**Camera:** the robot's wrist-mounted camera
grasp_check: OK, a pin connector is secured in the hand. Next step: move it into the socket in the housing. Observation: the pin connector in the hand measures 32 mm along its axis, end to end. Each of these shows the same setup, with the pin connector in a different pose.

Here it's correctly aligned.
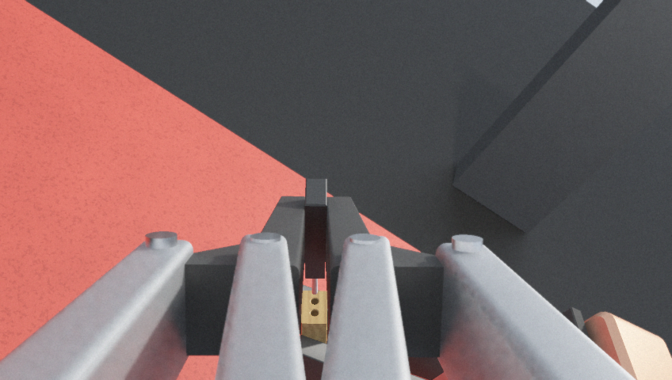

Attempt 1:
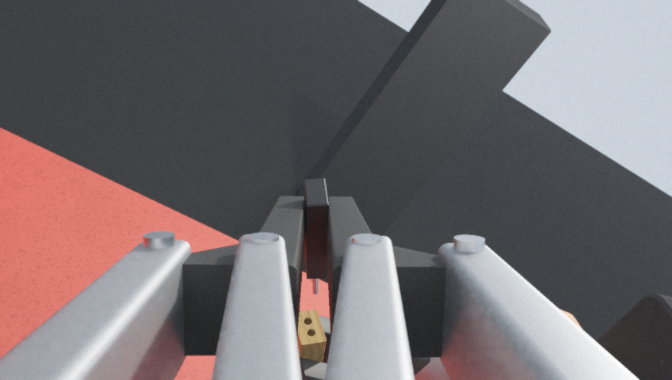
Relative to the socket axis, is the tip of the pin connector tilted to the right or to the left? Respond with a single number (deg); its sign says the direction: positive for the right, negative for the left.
5

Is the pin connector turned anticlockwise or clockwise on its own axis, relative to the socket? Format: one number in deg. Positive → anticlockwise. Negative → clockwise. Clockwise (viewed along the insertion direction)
-9
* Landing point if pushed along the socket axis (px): (310, 314)

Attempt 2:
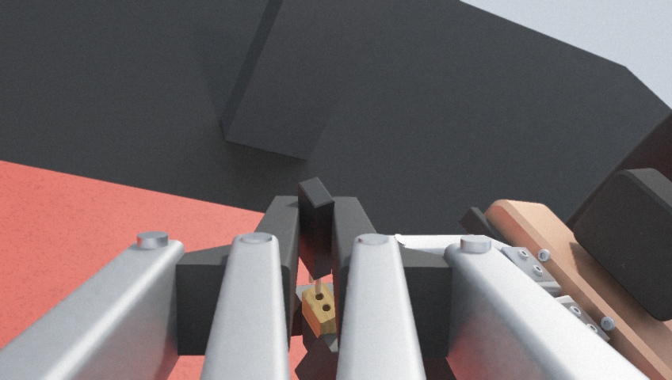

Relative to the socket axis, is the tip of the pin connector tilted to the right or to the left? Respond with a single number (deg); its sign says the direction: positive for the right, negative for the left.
0

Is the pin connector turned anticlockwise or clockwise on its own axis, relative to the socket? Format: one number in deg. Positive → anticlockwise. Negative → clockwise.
-1
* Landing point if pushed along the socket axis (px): (314, 288)

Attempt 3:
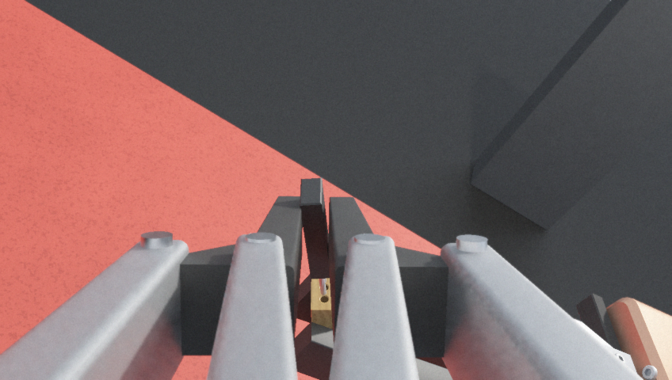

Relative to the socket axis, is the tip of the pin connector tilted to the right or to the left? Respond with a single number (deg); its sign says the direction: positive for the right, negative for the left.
3

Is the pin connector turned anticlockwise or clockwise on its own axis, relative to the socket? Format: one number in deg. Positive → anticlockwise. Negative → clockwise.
0
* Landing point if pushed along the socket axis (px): (323, 293)

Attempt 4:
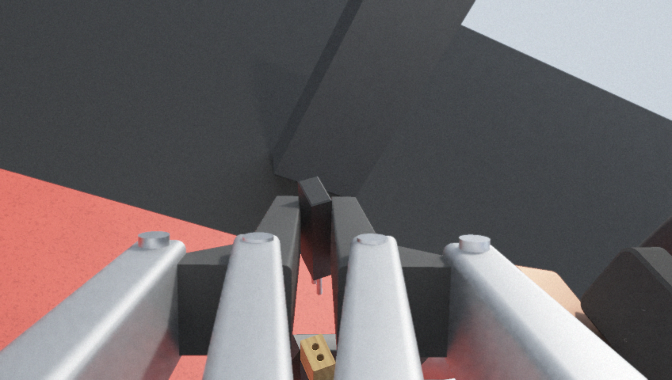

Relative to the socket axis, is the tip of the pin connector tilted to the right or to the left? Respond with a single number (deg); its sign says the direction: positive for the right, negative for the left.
1

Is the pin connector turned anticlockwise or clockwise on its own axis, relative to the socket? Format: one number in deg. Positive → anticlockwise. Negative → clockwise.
-1
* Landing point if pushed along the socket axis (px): (315, 344)

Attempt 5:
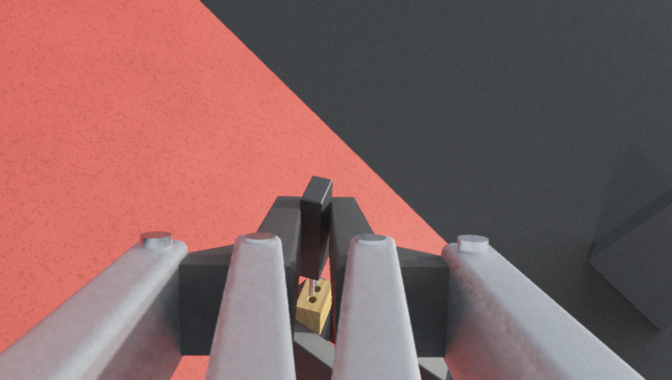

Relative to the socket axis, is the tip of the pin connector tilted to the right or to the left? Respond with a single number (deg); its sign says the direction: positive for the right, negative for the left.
0

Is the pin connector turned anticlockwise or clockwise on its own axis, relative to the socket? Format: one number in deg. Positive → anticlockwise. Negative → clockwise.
0
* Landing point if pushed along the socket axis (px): (313, 293)
